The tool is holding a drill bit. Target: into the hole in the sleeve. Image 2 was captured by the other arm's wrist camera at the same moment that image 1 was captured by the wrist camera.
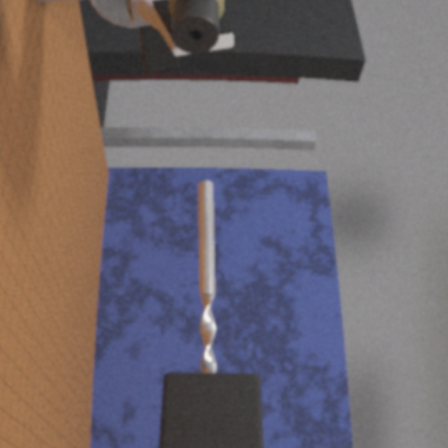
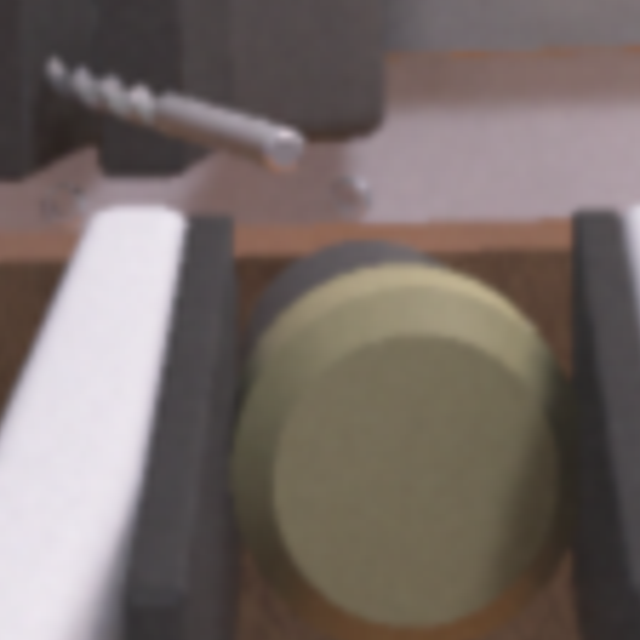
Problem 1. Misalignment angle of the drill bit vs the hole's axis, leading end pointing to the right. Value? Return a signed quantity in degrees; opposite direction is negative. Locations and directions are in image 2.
19
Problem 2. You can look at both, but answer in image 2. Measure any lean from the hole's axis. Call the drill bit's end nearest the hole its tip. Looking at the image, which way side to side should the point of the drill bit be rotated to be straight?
Left
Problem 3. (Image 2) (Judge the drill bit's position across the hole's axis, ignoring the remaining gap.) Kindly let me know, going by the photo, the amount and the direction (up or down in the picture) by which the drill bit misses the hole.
Up, 4 mm
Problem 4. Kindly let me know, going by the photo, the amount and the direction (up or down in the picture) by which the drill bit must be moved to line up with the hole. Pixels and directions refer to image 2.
Down, 4 mm
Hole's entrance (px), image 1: (195, 35)
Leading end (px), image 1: (205, 182)
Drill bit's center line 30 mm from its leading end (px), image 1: (207, 318)
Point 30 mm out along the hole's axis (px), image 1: (192, 100)
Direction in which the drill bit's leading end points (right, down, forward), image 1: [-0.03, -0.98, 0.18]
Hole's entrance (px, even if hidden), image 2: (363, 365)
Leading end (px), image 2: (284, 151)
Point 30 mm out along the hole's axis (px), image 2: (318, 266)
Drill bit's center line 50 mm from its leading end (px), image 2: (74, 82)
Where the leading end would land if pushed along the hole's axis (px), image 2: (360, 297)
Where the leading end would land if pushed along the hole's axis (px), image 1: (207, 35)
